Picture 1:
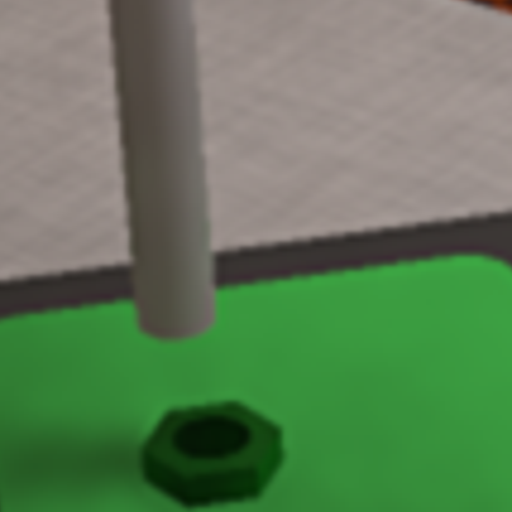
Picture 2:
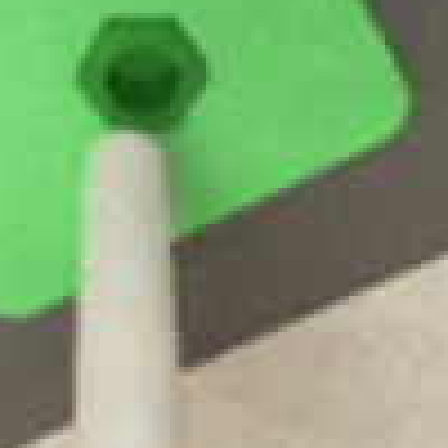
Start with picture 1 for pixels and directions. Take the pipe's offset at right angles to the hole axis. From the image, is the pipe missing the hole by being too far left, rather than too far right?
Yes
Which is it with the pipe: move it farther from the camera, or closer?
Move it closer to the camera, 5.9 mm.
